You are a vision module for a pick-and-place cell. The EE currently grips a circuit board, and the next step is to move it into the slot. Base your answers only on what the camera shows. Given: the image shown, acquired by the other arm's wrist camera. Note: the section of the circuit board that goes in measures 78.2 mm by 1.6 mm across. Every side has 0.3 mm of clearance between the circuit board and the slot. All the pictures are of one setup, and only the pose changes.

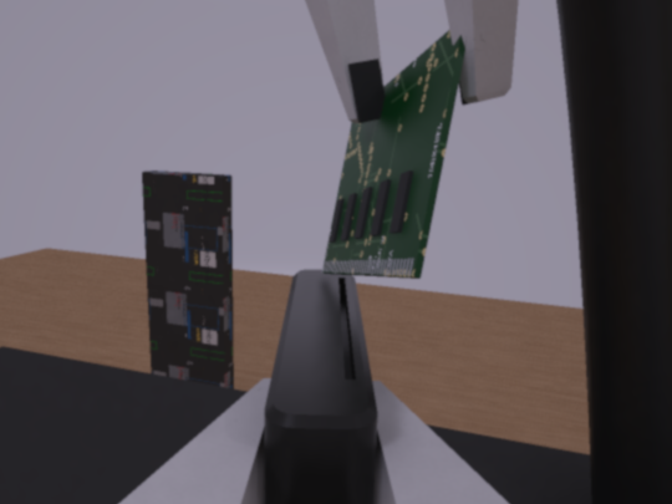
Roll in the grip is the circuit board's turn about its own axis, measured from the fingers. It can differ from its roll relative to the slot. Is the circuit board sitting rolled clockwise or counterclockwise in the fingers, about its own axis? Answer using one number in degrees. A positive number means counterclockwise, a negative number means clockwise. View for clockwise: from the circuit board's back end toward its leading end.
-17
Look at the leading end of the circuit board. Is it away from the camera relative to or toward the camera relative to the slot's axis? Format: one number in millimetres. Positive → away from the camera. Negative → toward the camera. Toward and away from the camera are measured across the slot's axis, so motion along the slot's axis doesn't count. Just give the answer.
+2.9
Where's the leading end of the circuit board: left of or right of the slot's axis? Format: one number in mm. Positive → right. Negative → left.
+3.4
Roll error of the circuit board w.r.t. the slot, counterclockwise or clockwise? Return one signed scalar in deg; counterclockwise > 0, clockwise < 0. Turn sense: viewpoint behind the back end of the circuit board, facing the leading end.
+13

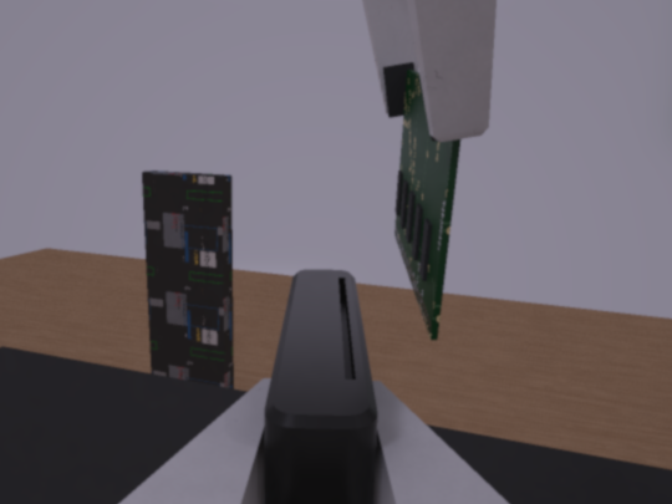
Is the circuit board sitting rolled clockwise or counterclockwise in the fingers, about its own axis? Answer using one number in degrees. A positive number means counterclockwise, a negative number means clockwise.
0
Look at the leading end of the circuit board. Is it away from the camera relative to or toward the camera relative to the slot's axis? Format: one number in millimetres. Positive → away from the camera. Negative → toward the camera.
+16.9
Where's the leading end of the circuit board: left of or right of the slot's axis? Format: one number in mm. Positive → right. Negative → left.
+17.7
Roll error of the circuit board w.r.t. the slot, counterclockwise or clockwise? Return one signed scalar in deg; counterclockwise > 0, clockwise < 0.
0

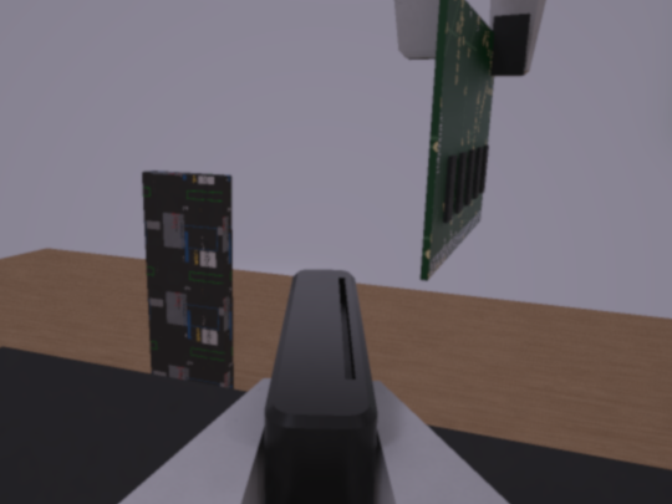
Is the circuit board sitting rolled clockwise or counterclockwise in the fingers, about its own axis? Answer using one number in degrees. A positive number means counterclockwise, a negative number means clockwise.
+11
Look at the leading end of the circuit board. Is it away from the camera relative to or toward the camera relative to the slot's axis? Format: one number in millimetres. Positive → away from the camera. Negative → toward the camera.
+4.5
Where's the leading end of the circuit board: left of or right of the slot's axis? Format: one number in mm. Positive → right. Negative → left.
+28.1
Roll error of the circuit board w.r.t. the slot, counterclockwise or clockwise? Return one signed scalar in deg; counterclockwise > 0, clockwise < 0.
-21

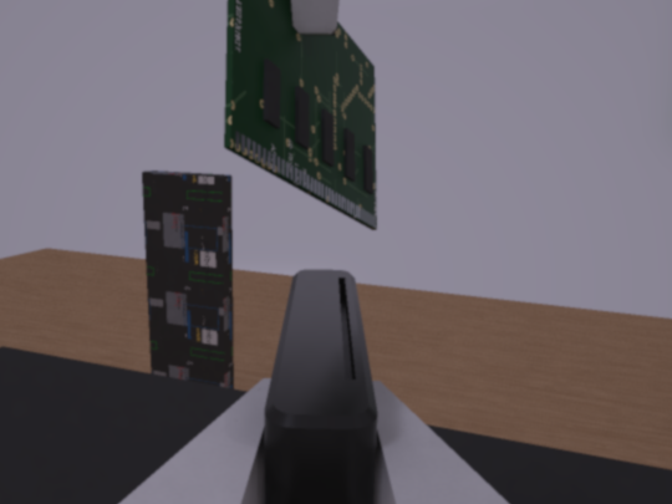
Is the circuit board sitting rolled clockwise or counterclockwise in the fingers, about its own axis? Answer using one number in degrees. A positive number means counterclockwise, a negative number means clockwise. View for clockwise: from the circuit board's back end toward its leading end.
-26
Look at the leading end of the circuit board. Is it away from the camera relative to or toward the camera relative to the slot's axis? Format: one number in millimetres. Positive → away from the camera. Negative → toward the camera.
+0.3
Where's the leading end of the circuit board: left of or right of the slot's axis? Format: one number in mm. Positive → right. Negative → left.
-7.9
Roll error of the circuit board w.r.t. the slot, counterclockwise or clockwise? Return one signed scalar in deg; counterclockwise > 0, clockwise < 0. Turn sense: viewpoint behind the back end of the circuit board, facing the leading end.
-26

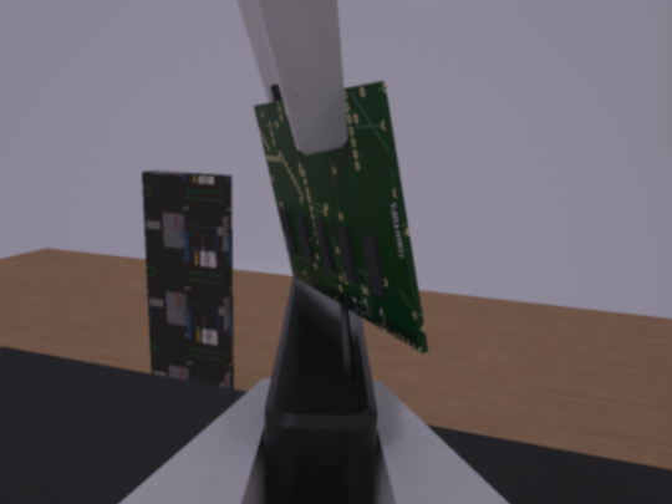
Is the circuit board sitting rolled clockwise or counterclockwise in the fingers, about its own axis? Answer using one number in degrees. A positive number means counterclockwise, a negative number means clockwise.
+14
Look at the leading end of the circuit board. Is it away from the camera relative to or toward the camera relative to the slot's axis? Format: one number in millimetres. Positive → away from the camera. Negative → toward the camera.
+0.1
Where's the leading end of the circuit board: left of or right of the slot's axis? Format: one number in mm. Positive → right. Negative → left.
+0.1
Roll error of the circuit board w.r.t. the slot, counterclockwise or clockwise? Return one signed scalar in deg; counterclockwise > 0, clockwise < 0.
+23
